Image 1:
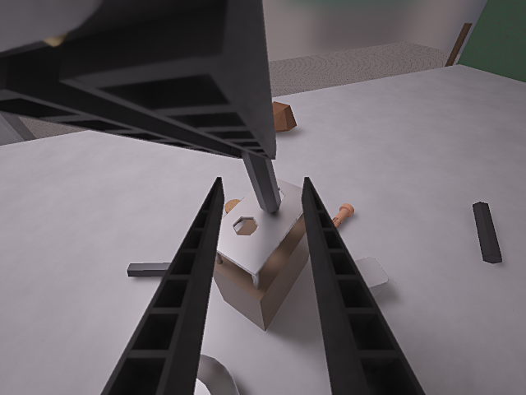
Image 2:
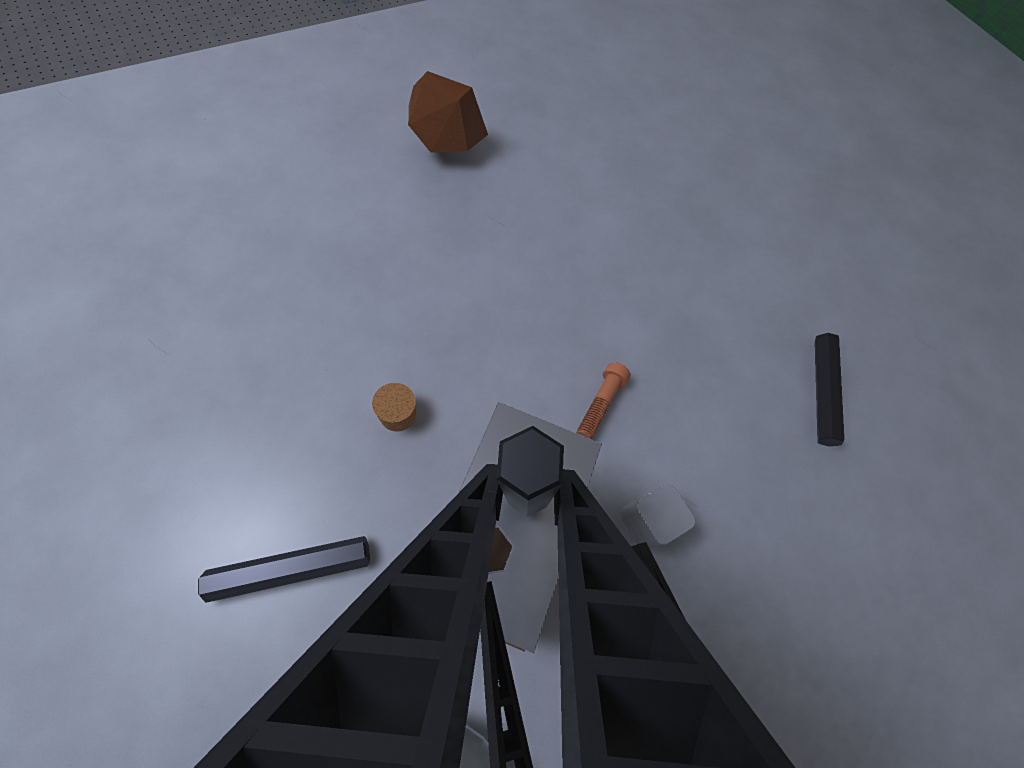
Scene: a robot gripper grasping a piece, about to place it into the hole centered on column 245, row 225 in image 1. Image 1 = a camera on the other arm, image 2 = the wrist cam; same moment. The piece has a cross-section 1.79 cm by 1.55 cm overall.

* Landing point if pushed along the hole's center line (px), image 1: [271, 208]
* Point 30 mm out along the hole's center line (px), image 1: [240, 198]
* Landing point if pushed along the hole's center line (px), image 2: [527, 496]
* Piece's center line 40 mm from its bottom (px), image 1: [260, 169]
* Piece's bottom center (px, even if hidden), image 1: [271, 205]
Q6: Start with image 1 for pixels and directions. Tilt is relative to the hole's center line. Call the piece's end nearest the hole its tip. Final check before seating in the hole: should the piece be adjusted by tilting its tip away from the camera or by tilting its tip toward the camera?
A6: It should be adjusted by tilting its tip 3° toward the camera.
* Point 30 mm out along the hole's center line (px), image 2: [495, 542]
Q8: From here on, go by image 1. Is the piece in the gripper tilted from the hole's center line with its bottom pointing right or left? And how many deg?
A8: Right, 9°
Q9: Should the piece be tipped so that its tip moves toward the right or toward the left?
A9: Its tip should move toward the left.
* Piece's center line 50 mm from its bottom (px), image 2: [529, 481]
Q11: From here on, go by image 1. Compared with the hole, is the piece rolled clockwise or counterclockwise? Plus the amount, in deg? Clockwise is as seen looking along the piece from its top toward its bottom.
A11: Counterclockwise, 17°
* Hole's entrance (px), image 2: [489, 549]
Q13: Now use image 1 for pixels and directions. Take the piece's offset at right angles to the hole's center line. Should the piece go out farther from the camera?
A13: No
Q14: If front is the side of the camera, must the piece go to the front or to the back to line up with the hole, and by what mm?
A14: To the front, 15.4 mm.
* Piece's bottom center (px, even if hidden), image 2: [528, 495]
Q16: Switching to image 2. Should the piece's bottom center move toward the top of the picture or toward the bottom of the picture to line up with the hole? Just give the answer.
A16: Down
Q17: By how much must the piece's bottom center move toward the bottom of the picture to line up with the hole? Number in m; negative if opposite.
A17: 0.0216
